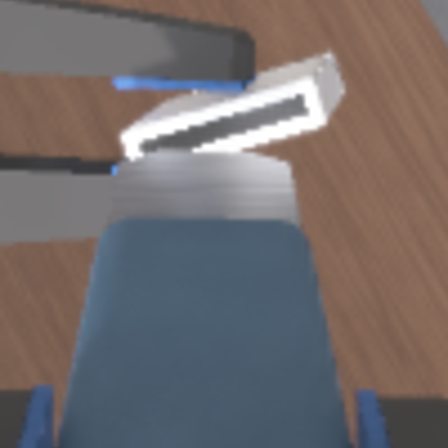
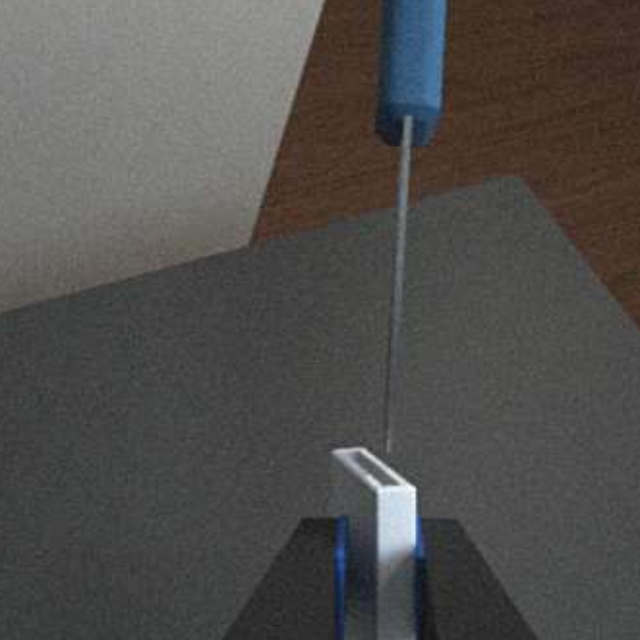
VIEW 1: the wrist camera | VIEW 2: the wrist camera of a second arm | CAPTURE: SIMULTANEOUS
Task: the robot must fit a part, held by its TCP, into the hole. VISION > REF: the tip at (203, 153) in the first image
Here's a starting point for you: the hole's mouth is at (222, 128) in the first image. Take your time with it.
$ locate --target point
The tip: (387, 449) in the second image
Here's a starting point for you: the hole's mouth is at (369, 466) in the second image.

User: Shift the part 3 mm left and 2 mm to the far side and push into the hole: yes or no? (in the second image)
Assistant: No. Tilt the part's back end 4° left and 8° to the near side, pivoting on its tip. Turn it 18° counterclockwise, as seen from its back end. Then make that move, and guide it straight in.
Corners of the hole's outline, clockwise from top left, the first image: (136, 141), (303, 92), (310, 114), (143, 163)
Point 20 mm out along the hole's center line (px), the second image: (369, 347)
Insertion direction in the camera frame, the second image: [0.01, 1.00, -0.02]
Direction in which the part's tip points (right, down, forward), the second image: [-0.06, 0.99, -0.16]
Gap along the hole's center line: 3 mm
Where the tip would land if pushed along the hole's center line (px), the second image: (387, 469)
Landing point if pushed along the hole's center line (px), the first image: (207, 149)
